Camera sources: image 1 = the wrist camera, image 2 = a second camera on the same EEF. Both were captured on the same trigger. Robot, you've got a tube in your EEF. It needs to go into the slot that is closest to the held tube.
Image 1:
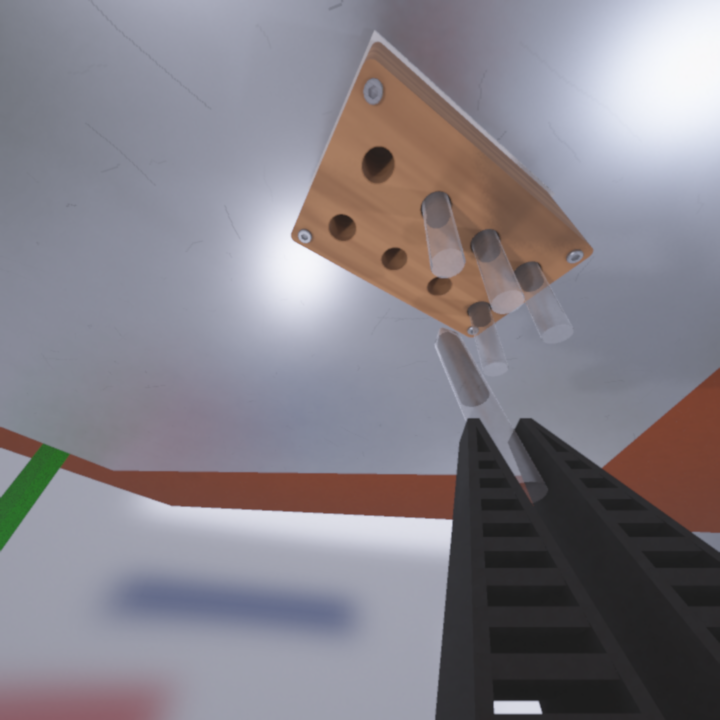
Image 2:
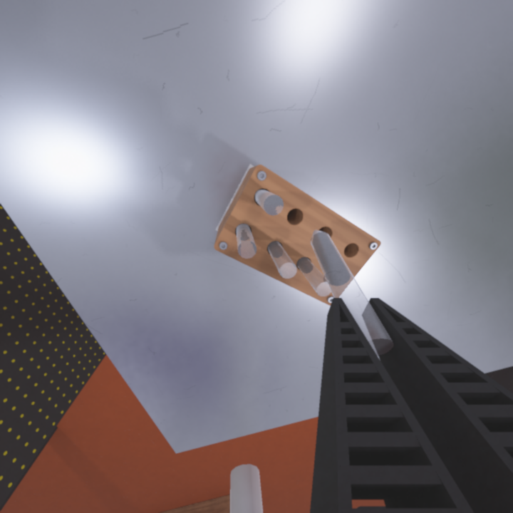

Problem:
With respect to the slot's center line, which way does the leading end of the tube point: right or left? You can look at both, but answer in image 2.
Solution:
right
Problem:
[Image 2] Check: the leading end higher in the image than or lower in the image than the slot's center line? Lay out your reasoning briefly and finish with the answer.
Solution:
Leading end at [315, 231], slot at [295, 216]
Gap along the axis ≈ 30.3 mm
Pushed straight in, it lands at [298, 220]
Its miss has a component of 3.4 px down in the image
Scale that way ≈ 1.49 px/mm
Offset = 3.4 / 1.49 = 2.3 mm
Final answer: lower
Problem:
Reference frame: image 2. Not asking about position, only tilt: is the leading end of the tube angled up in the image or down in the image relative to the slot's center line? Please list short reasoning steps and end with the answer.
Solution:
Leading end at [315, 231]
50 mm back along its center line: [353, 305]
If it were straight, that would be at [377, 272]
The difference has a component of 35.5 px down in the image
At about 2.74 px/mm, that's 35.5 / 2.74 = 13.0 mm
Its rear end leans asin(13.0 / 50) = 15° that way, so its leading end points up in the image
Final answer: up
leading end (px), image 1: [442, 330]
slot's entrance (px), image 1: [439, 286]
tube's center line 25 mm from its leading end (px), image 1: [461, 370]
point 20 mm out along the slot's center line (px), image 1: [444, 316]
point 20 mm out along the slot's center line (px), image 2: [305, 223]
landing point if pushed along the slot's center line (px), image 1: [435, 282]
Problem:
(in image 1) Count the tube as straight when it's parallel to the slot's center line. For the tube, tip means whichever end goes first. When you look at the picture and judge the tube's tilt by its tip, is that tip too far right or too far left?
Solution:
The tip is too far left.
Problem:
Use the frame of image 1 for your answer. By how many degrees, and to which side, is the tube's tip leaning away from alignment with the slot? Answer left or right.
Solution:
10 degrees, left
